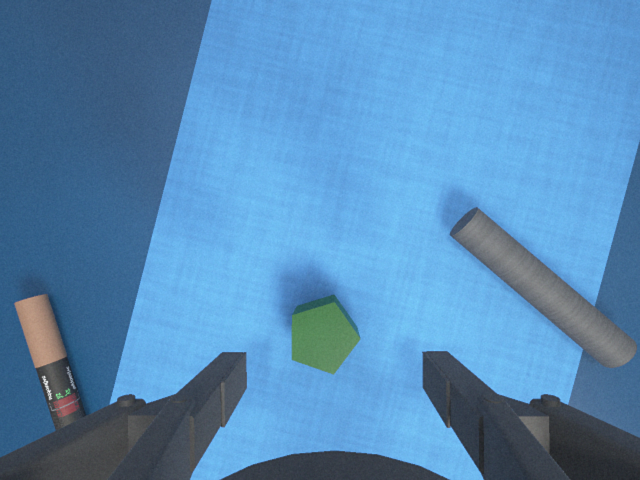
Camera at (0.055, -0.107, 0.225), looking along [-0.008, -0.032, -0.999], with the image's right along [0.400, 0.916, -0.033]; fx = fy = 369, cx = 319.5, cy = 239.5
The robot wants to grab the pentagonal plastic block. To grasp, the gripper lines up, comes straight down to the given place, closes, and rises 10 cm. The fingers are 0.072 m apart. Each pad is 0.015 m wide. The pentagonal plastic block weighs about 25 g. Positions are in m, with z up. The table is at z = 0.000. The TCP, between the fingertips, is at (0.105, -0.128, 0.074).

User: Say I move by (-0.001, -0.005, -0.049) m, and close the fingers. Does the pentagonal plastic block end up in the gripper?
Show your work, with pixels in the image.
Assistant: Open fingertips: (257, 339) and (389, 338)
Their height above the table: 0.024 m
Way in: clear.
The fingers overlap it by 0.003 m from their tips.
Width at the pads: 0.036 m
Once gripped, the pads press on it head-on.
Weight: about 25 g
Center of mass: (323, 331), 0.001 m horizontally from the middle of where it's gripped
The pads can hold that.
Answer: Yes.

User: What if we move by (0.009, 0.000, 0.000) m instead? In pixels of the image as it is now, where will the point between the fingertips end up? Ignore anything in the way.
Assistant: (342, 389)

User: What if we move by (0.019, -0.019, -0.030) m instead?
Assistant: (312, 397)
